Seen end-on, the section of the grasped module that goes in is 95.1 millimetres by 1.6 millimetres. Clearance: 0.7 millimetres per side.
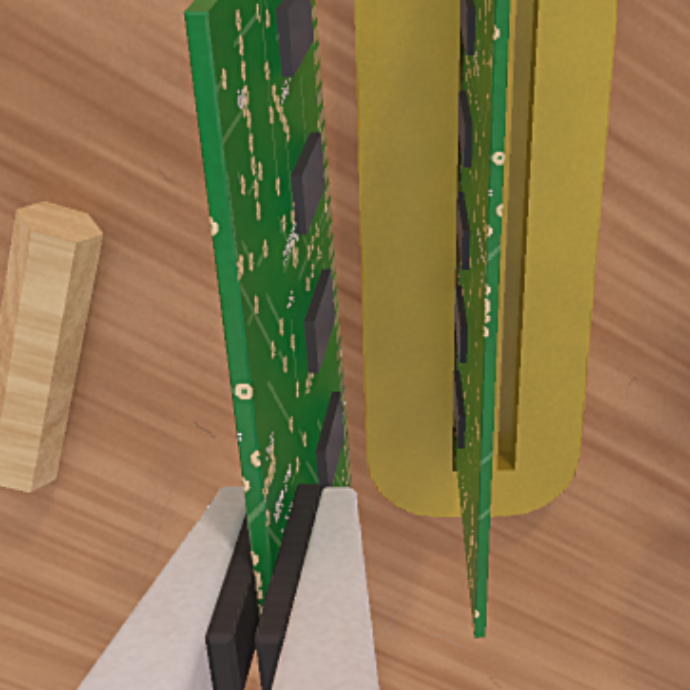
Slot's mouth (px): (519, 183)
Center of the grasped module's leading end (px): (335, 355)
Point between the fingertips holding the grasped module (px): (292, 511)
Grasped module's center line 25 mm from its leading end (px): (305, 461)
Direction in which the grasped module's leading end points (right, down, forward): [0.01, -0.56, 0.83]
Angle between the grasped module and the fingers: 0.0 degrees
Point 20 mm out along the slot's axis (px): (533, 241)
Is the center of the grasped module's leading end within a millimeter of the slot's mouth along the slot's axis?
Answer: No
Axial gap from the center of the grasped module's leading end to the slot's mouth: 46.7 mm
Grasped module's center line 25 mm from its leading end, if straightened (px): (332, 473)
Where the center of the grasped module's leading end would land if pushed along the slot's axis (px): (339, 198)
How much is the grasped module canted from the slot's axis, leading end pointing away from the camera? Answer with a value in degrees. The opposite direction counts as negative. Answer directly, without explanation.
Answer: +3.8
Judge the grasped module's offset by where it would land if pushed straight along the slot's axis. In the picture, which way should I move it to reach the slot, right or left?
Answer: right
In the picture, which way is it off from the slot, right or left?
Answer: left
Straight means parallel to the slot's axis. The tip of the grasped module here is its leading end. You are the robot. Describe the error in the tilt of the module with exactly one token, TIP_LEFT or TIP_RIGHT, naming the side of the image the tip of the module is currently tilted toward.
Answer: TIP_RIGHT
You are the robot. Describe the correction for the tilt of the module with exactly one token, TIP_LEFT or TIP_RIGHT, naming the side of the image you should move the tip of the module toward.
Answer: TIP_LEFT
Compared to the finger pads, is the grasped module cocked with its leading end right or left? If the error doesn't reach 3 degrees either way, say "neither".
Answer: neither
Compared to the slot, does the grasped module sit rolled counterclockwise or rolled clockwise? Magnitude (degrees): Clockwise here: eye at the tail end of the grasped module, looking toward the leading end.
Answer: Counterclockwise, 2.3 degrees
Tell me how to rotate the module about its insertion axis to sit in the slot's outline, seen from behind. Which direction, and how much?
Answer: Clockwise, 2.3 degrees
